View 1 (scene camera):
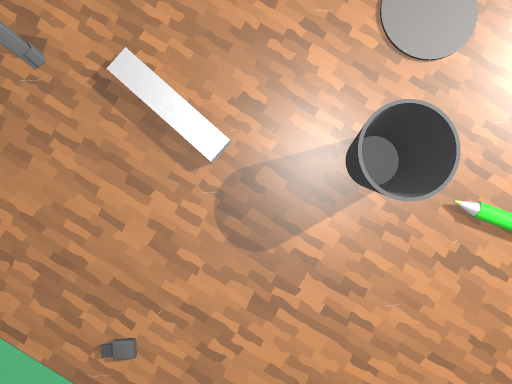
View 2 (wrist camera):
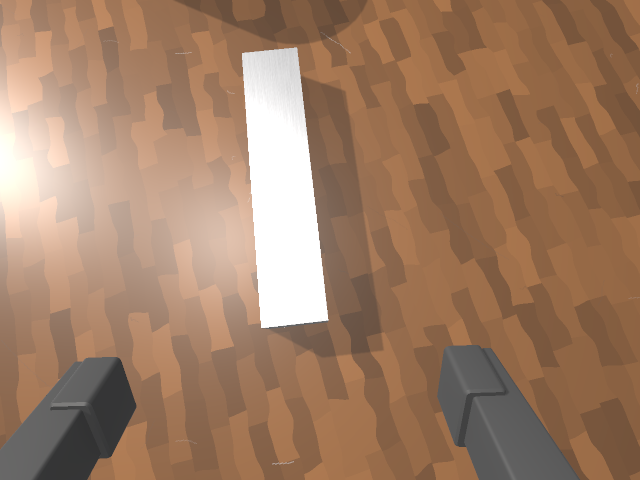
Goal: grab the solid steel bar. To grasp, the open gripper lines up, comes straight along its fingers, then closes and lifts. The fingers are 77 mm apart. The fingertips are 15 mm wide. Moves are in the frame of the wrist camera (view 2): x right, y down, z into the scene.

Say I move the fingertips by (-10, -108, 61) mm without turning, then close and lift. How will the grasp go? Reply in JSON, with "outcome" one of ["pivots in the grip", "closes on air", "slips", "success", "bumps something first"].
{"outcome": "closes on air"}

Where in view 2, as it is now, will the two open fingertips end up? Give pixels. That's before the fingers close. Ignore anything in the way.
(179, 62) and (367, 55)

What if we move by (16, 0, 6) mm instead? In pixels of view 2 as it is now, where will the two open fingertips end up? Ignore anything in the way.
(202, 374) and (495, 364)
